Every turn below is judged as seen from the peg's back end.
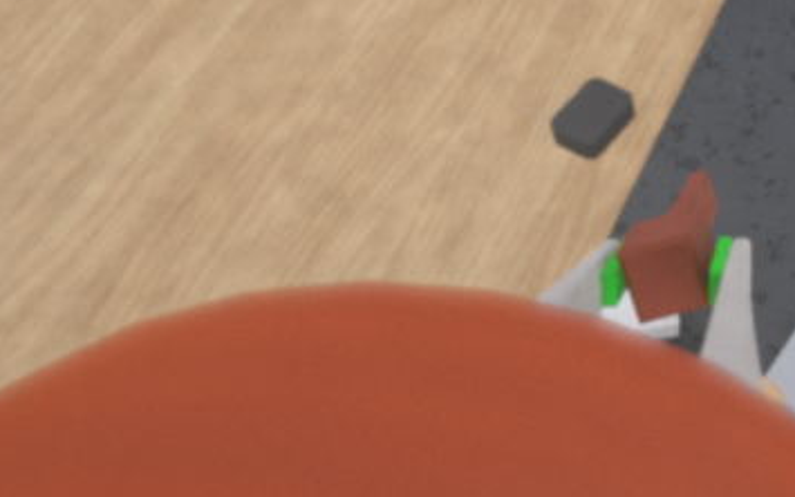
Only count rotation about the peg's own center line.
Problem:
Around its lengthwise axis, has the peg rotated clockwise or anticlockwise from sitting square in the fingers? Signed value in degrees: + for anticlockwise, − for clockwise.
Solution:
16

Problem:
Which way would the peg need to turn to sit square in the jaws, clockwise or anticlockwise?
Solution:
clockwise
